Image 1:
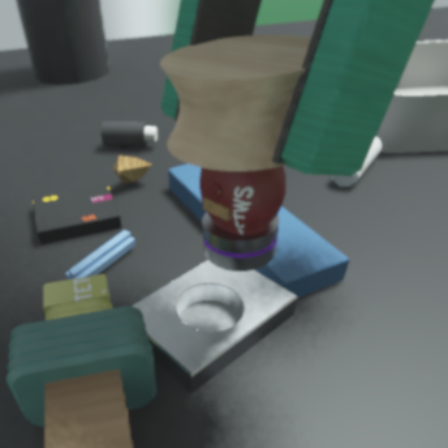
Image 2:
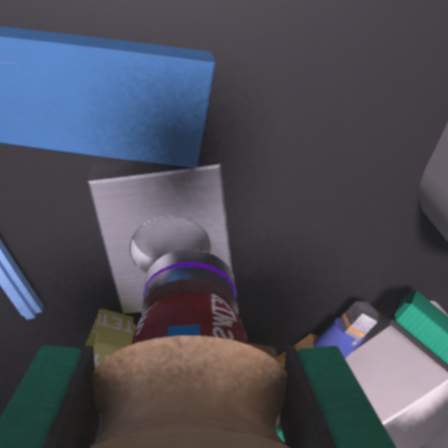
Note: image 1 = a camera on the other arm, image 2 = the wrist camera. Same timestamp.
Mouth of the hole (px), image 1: [210, 305]
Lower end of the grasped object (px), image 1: [239, 250]
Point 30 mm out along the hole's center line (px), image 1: [212, 243]
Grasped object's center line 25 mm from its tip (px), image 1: [241, 184]
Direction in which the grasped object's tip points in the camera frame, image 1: [0.10, 0.75, 0.65]
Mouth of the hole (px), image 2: [170, 249]
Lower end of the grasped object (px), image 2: [189, 281]
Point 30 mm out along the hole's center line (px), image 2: [173, 313]
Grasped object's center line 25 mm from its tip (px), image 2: [189, 349]
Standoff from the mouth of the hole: 26.0 mm
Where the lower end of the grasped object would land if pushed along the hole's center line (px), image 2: [185, 229]
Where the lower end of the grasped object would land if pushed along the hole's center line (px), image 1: [234, 304]
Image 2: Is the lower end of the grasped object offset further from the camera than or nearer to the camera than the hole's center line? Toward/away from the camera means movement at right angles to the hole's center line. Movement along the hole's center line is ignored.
Nearer
